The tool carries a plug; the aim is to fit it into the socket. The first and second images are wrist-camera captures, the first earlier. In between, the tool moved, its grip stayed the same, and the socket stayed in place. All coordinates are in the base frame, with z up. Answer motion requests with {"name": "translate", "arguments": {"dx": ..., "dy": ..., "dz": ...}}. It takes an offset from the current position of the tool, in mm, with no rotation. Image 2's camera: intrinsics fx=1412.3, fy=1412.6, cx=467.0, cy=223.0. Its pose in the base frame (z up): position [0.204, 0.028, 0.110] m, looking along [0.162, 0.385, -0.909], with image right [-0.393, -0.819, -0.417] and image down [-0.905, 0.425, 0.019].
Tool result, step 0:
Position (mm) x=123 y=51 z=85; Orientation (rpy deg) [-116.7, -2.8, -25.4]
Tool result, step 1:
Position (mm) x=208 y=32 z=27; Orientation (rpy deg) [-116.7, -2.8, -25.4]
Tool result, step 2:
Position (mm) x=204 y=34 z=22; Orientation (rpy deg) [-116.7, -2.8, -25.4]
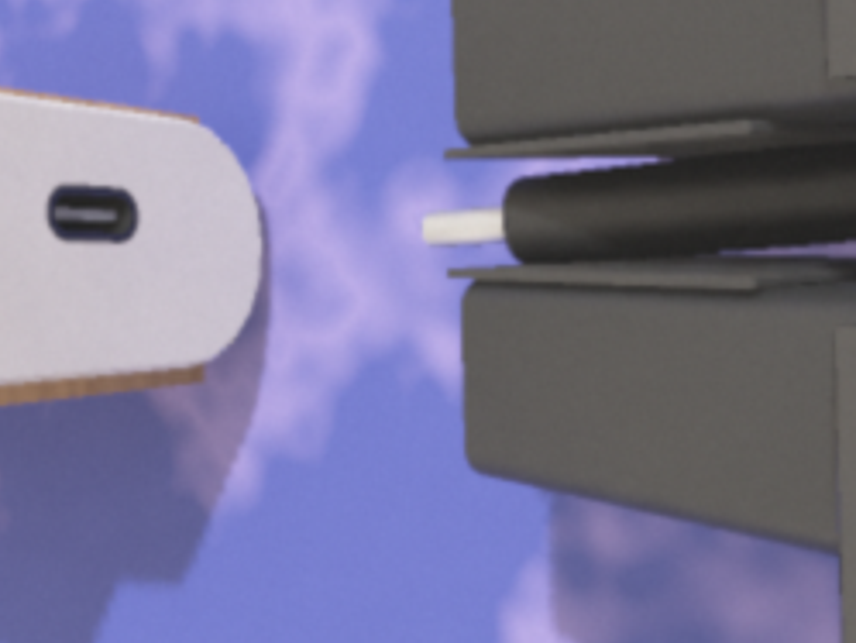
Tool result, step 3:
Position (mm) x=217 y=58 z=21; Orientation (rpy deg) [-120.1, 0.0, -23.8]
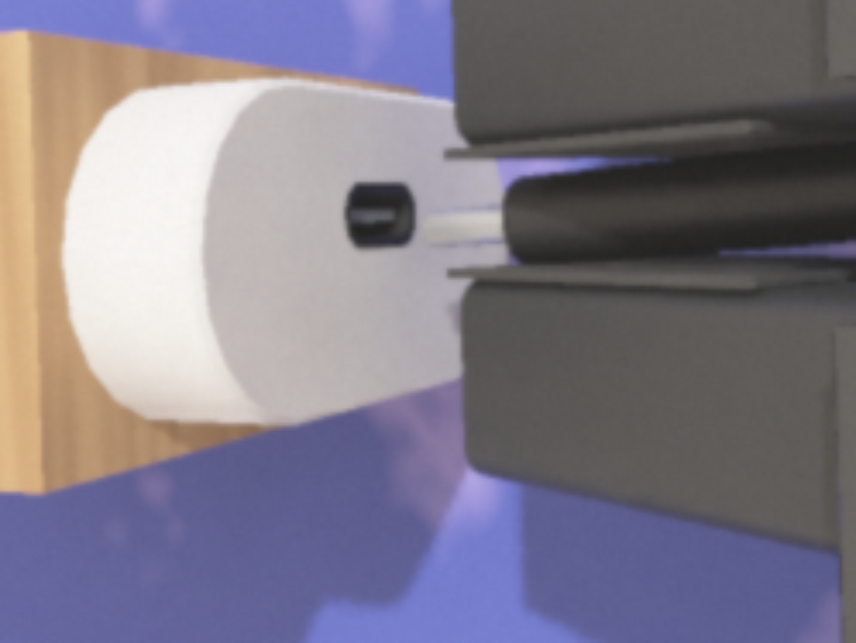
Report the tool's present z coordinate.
21 mm
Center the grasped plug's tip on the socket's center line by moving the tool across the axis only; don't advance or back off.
{"name": "translate", "arguments": {"dx": 1, "dy": 0, "dz": 3}}
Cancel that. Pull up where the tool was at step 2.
x=204 y=34 z=22
